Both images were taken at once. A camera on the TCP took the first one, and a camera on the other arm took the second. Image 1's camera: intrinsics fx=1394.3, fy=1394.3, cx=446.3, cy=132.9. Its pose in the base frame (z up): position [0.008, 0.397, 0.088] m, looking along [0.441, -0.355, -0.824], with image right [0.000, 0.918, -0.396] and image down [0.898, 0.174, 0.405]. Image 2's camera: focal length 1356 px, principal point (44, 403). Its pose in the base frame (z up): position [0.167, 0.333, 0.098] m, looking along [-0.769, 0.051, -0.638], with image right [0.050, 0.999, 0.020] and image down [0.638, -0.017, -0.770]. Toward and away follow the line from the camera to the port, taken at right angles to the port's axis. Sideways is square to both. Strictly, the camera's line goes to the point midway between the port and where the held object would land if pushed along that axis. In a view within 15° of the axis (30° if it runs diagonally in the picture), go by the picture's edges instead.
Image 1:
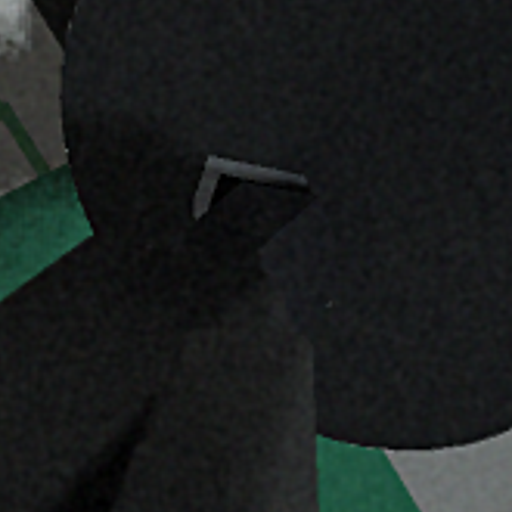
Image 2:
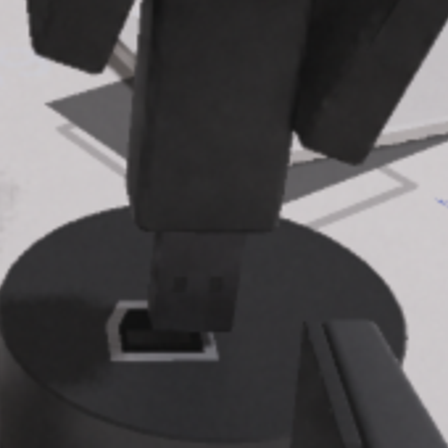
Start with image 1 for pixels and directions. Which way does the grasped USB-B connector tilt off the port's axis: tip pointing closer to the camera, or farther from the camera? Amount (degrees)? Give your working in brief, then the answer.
If it were straight, the grasped USB-B connector would be seen about 42° from end-on
It's seen about 39° from end-on
Its rear end leans 42 - 39 = 3° closer to the camera, so its tip points farther from the camera
=> Farther, 3 degrees

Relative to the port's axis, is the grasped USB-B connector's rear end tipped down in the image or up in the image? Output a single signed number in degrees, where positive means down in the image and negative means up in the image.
-1

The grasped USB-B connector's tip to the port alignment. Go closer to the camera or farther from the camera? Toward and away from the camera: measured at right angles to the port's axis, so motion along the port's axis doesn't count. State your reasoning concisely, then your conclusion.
Image 1: tip at (284, 235), port at (260, 228)
Image 2: tip at (186, 312), port at (159, 330)
Let g be the gap along the axis, d the offset away from image 1's camera, and s the offset downward in image 1
s ≈ 1.5 mm
In image 1 it looks -0.9 mm out along the axis: 0.68 g + 0.74 d - 0.01 s = -0.9
In image 2 it looks 2.1 mm out along the axis: 0.81 g - 0.5 d - 0.32 s = 2.1
Solving: g = 1.6 mm, d = -2.6 mm
=> Farther

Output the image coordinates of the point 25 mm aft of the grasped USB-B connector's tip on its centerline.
(59, 440)

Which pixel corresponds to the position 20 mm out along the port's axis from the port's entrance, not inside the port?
(85, 387)

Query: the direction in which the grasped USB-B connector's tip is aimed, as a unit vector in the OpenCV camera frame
[0.37, -0.37, 0.85]

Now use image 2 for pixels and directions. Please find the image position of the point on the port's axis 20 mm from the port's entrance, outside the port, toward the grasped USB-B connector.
(175, 156)

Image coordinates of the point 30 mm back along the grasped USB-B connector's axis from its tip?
(222, 28)

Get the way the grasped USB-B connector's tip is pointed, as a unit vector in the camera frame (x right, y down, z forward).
[-0.04, 0.80, 0.60]

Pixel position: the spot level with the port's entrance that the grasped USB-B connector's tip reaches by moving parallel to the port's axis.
(185, 324)

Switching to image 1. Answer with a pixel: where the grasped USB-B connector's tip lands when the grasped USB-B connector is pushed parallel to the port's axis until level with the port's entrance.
(295, 225)
